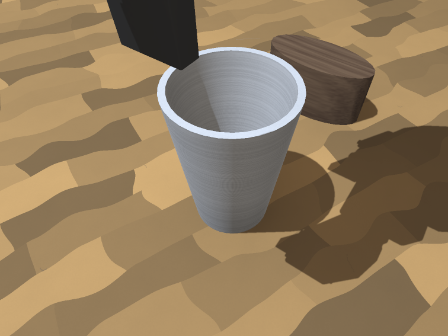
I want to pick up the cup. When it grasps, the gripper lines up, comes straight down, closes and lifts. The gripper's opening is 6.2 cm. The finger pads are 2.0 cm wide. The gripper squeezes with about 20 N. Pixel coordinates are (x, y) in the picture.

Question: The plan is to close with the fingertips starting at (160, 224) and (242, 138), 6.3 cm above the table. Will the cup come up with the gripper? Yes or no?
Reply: Yes
